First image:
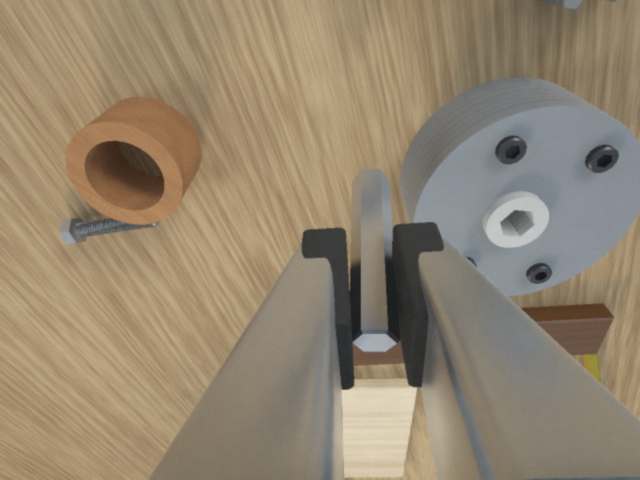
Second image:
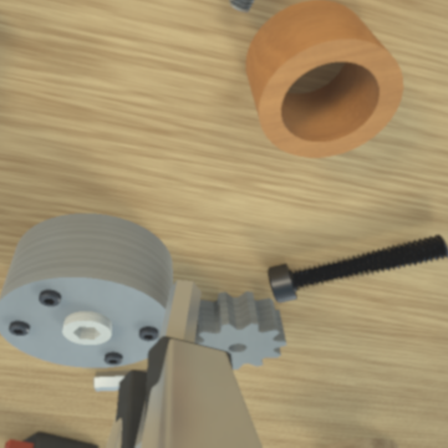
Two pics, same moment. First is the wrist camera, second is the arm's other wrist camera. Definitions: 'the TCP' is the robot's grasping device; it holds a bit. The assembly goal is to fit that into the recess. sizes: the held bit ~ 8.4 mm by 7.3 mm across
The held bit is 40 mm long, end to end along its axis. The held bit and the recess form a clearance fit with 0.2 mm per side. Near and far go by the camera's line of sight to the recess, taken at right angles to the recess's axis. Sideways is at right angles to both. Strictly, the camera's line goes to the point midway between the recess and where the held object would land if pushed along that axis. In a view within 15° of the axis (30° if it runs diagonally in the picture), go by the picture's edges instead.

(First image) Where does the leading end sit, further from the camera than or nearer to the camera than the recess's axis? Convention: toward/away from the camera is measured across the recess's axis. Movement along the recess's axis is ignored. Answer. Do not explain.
nearer

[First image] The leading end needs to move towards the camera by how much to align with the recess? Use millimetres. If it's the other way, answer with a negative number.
-30

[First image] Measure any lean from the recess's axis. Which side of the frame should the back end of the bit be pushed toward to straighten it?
Right

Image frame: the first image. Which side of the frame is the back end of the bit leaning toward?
Left

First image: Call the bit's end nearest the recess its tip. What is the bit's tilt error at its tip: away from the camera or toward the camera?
The tip is off by 10° toward the camera.

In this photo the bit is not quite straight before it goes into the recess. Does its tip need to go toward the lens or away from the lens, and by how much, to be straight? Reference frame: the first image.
Away from the lens, 10°

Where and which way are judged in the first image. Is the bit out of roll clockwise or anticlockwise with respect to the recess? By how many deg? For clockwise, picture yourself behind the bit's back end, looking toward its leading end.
11° anticlockwise

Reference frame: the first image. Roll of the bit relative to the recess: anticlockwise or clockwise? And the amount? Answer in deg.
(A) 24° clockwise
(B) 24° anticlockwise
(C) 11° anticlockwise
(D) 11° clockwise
C
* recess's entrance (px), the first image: [517, 223]
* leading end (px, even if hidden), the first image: [370, 180]
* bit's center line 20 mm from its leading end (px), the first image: [372, 248]
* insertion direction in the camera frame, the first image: [0.01, -0.59, 0.81]
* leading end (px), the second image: [185, 289]
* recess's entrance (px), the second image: [86, 333]
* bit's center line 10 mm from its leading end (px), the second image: [180, 320]
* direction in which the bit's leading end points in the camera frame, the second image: [0.17, -0.49, 0.86]
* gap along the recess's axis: 1 mm
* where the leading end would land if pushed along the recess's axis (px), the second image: [185, 285]
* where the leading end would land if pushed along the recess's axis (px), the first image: [370, 178]
